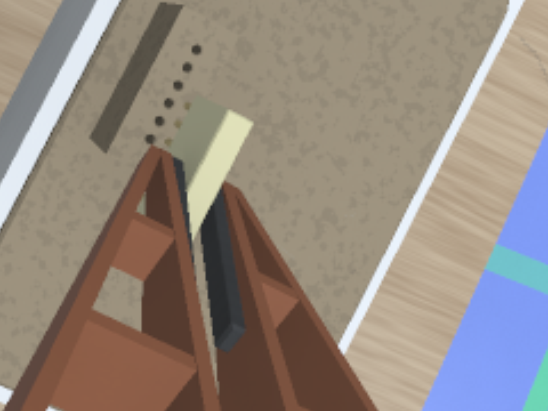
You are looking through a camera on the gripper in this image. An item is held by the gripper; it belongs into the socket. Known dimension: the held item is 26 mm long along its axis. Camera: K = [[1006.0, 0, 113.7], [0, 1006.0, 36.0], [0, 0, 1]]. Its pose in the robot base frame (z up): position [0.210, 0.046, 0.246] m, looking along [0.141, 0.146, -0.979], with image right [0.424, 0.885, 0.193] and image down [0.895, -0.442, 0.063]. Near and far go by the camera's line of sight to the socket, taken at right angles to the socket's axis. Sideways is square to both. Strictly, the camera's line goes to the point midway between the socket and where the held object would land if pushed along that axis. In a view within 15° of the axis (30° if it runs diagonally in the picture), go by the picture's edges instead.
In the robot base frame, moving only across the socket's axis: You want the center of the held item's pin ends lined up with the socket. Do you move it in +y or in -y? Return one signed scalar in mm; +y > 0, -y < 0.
5.9
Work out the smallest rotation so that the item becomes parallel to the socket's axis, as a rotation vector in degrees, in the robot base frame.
[0, 0, 0]
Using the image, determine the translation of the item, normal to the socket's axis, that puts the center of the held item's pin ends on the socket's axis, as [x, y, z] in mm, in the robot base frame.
[-7.8, 5.9, 0.0]
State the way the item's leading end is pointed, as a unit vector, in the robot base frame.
[0.00, 0.00, -1.00]
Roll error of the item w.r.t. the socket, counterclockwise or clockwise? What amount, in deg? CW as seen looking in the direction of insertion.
0 degrees
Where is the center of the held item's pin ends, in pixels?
(163, 151)
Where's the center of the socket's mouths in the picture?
(173, 94)
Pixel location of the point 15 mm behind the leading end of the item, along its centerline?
(186, 167)
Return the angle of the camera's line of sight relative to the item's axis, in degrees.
17
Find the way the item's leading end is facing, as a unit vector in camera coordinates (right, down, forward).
[-0.19, -0.06, 0.98]
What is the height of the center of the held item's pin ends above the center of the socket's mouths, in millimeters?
1.2
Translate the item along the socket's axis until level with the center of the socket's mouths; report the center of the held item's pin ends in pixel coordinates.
(162, 149)
